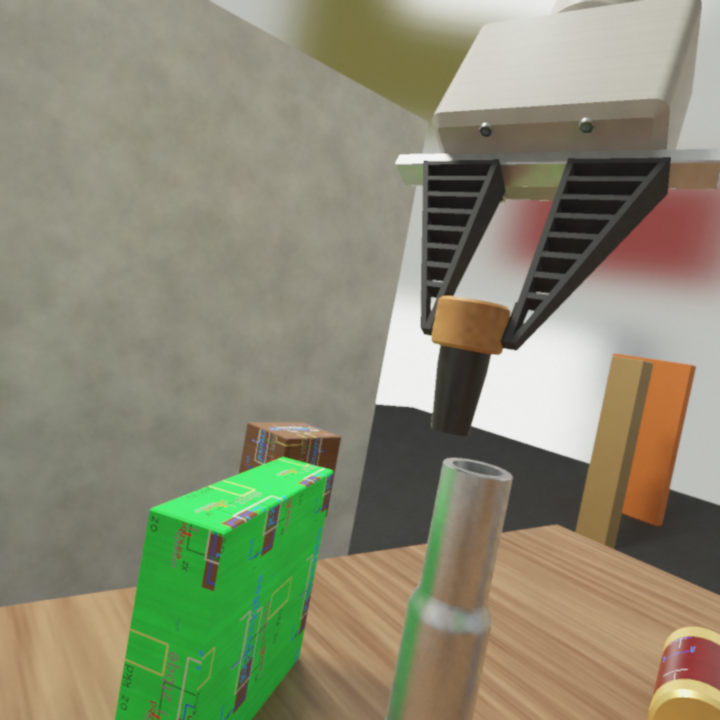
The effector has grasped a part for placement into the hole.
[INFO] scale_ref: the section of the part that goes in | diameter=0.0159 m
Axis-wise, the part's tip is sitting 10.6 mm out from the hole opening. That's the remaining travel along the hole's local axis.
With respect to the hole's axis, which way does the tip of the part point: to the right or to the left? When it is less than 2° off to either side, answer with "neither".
neither

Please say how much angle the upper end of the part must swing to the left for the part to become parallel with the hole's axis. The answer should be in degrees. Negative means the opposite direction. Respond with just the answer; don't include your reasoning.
0

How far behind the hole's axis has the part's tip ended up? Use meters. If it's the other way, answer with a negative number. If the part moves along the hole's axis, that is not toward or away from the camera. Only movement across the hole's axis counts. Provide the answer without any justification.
-0.006

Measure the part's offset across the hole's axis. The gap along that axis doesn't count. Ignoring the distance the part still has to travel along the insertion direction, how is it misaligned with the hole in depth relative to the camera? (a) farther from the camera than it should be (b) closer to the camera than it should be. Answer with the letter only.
b

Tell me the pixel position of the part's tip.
x=449, y=431

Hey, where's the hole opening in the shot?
x=477, y=467

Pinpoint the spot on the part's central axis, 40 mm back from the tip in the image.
x=474, y=304

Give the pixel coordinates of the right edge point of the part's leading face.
x=468, y=435

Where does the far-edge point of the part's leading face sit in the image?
x=450, y=428

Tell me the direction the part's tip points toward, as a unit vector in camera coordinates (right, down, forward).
[-0.18, 0.98, 0.05]

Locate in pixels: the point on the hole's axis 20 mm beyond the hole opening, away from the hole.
x=489, y=407

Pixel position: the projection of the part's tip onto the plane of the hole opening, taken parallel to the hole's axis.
x=443, y=464

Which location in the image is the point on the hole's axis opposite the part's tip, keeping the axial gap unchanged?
x=484, y=435

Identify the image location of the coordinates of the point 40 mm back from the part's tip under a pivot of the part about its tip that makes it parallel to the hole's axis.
x=474, y=304
